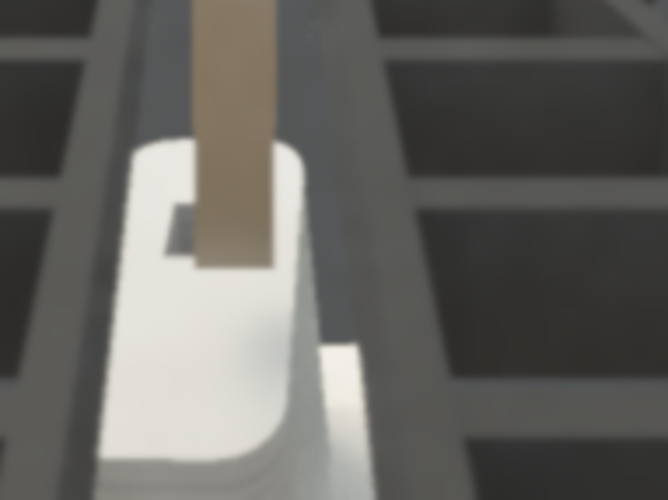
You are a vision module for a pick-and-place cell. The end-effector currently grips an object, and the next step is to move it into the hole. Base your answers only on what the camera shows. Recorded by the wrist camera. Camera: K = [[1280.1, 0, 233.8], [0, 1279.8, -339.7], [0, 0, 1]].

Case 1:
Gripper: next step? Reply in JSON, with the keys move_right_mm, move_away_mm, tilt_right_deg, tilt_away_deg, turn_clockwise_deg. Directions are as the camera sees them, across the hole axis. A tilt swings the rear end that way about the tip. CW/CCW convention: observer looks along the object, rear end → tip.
{"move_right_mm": -3.2, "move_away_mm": 17.4, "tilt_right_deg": -6, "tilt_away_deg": -1, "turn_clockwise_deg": 6}

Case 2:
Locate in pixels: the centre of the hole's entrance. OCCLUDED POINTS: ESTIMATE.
(206, 228)

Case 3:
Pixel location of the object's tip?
(234, 241)

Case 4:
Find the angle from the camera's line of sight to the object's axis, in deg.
51

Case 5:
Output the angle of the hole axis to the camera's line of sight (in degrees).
50

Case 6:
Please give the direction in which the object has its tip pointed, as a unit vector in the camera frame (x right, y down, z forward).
[0.00, 0.97, 0.25]

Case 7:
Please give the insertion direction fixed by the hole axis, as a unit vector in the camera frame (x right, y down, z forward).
[0.10, 0.96, 0.28]

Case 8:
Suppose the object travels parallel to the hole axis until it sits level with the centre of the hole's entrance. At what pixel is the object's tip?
(244, 327)

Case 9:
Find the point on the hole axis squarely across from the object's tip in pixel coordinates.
(196, 150)
